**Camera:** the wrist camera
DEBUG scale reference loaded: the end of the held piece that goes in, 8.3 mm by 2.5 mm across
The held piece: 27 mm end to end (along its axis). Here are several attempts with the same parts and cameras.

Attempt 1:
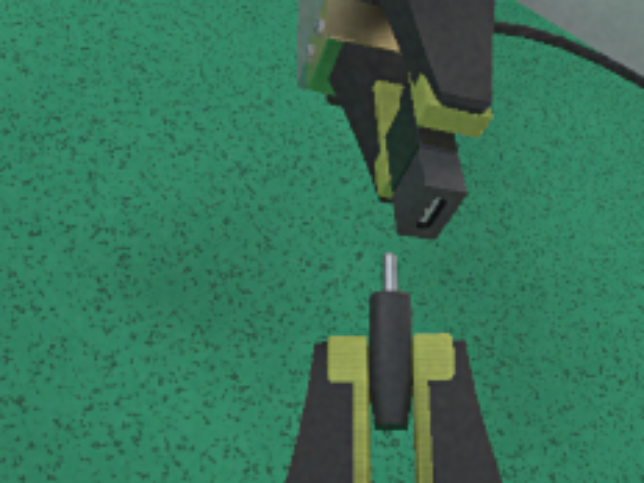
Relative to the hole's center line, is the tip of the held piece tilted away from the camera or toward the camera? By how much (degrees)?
Toward, 13°
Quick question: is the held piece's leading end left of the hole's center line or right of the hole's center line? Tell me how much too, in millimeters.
Left, 7.7 mm
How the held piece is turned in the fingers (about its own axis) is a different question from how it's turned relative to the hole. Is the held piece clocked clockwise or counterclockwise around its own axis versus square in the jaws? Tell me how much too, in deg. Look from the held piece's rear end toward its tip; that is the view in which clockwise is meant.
0°
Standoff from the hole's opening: 5.7 mm

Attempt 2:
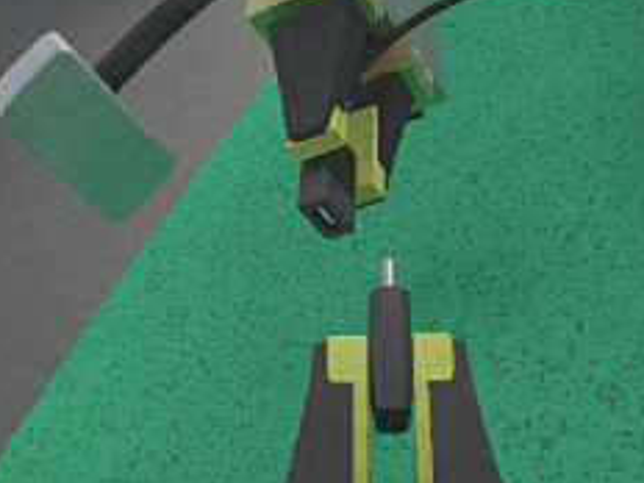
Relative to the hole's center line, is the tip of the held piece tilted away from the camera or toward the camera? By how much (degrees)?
0°
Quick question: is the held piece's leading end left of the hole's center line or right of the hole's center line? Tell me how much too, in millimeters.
Right, 12.0 mm
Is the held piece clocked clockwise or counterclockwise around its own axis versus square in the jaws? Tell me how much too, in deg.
0°
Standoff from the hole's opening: 28.3 mm

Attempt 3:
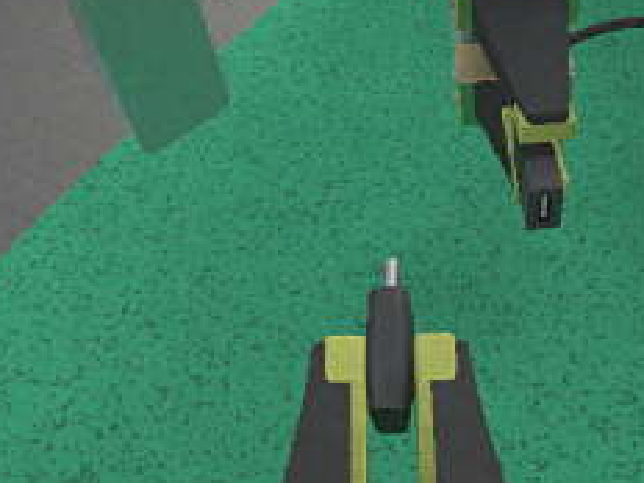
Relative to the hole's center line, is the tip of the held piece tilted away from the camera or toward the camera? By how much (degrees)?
0°
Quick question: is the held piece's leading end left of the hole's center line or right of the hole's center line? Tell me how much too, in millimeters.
Left, 29.3 mm
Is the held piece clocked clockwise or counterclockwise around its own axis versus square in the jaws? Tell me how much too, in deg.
Counterclockwise, 6°
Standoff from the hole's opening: 23.8 mm

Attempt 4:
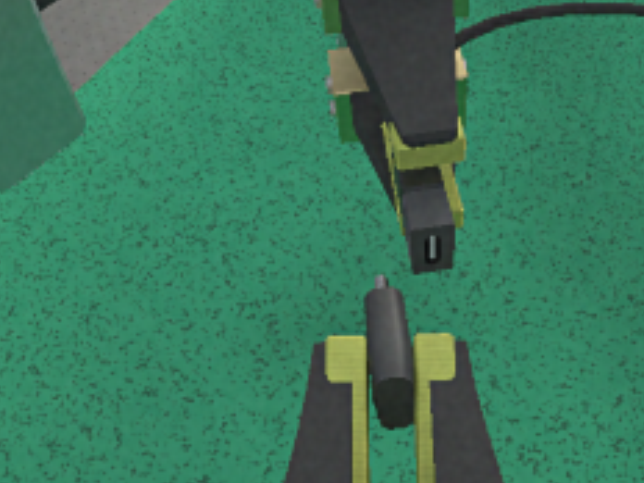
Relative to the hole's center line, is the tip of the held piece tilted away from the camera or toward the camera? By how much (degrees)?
Away, 21°
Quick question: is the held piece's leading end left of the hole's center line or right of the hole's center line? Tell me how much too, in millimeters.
Left, 9.9 mm
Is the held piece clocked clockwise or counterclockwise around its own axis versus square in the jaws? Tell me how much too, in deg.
Counterclockwise, 2°
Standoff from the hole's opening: 3.2 mm

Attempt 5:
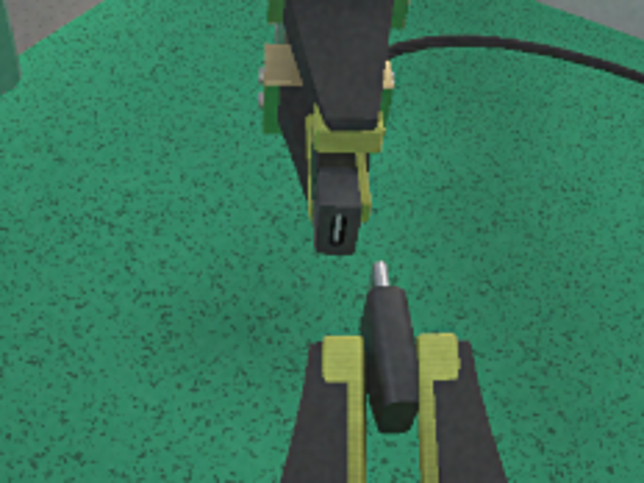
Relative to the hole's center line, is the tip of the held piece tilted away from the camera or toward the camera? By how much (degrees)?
Away, 2°
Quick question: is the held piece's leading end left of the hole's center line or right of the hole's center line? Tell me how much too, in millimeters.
Right, 5.8 mm
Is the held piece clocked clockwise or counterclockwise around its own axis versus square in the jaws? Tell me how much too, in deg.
Clockwise, 10°
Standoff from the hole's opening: 9.8 mm

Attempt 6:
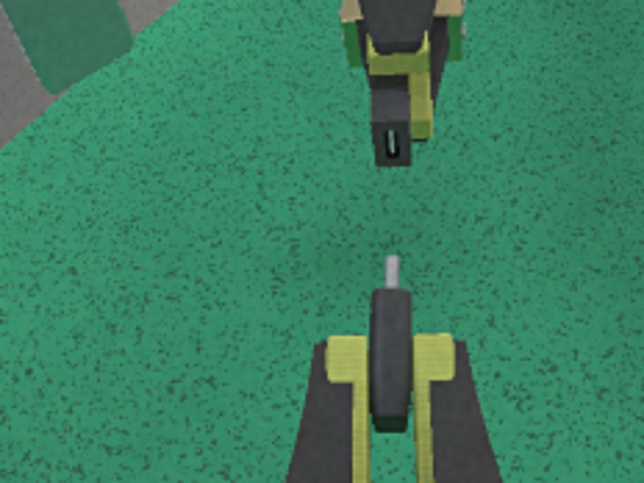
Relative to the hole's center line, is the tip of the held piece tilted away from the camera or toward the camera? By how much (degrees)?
Toward, 4°
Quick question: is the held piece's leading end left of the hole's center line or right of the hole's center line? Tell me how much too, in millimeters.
Left, 0.1 mm
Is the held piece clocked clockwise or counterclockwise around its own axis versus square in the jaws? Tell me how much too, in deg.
0°
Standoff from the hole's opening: 29.9 mm
